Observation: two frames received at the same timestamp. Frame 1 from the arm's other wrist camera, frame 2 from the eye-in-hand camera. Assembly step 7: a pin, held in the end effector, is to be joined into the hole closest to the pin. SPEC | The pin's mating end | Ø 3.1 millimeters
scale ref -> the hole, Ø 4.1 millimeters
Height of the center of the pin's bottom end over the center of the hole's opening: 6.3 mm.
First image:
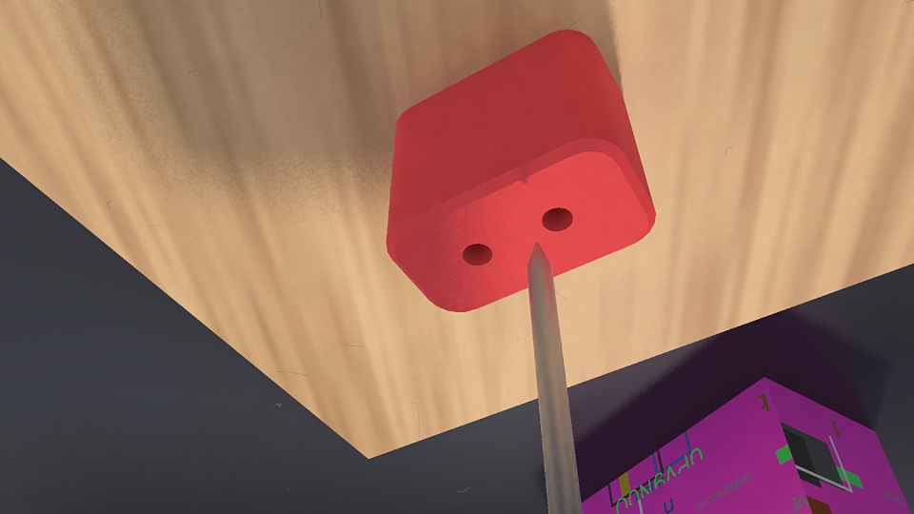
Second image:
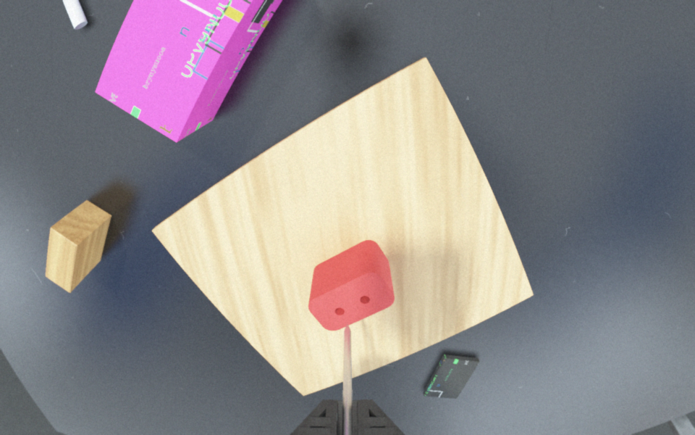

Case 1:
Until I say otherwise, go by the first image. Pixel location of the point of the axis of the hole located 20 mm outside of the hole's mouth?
[574, 335]
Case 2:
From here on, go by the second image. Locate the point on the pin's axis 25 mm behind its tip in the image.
[347, 369]
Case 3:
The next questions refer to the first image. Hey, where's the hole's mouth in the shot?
[557, 219]
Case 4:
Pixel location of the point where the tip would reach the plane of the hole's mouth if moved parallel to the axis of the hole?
[532, 210]
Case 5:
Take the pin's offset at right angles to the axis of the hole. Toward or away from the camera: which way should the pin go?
Away from the camera
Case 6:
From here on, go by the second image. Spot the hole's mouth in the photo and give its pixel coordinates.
[339, 311]
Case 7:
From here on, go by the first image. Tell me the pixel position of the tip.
[536, 243]
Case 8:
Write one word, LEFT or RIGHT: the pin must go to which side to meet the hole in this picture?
RIGHT
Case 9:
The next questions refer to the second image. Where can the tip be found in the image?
[347, 324]
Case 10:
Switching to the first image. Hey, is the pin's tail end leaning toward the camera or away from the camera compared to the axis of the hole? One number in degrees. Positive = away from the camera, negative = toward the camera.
-1
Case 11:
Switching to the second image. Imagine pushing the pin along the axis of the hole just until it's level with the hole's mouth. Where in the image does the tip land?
[347, 314]
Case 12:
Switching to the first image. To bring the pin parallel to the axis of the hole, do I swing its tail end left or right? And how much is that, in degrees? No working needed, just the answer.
0°
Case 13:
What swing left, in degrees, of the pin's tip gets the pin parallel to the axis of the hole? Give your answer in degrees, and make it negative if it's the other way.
0
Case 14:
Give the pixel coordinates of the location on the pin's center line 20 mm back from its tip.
[550, 369]
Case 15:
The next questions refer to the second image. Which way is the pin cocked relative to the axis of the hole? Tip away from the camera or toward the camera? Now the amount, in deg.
1° toward
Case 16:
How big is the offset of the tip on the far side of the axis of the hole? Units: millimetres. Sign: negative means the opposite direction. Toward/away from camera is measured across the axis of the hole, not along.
+1.5
